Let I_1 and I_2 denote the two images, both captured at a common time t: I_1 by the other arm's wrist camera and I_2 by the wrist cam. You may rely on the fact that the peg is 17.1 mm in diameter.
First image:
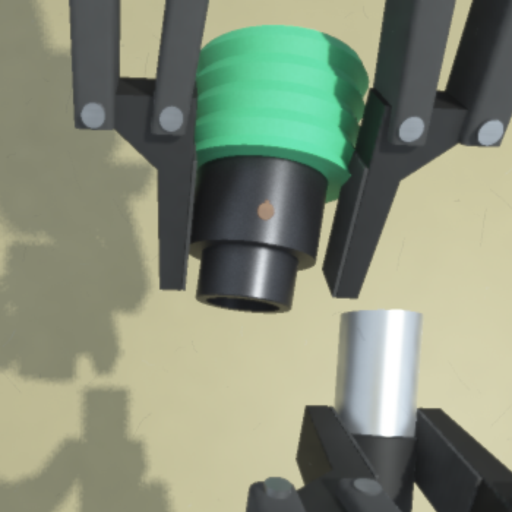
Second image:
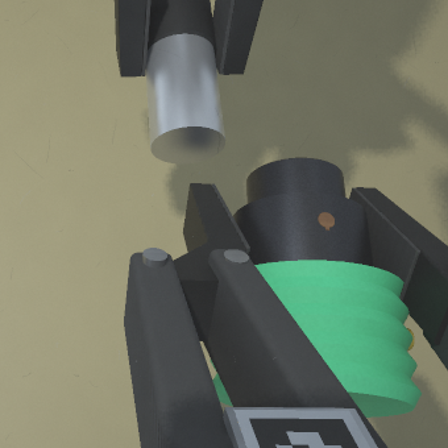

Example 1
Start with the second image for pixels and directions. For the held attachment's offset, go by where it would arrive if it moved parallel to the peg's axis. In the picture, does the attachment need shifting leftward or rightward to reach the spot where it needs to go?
It needs shifting leftward.
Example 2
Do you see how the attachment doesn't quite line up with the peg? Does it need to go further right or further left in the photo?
It needs to go further left.
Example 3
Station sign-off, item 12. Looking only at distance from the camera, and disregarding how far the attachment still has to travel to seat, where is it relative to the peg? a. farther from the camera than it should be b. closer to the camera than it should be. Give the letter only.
a
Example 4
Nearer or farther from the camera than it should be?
farther
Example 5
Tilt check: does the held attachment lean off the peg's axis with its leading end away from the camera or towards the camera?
away
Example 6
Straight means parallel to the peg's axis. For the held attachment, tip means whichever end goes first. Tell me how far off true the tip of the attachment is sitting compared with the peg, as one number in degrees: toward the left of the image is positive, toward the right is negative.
-4.8°
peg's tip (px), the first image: [381, 315]
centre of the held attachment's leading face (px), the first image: [242, 304]
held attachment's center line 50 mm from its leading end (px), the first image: [275, 87]
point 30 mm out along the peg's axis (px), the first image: [391, 174]
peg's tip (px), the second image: [187, 146]
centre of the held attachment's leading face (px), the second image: [293, 179]
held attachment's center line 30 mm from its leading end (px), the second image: [302, 296]
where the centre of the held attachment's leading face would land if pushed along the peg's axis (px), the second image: [292, 171]
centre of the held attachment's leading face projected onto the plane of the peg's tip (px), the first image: [242, 315]
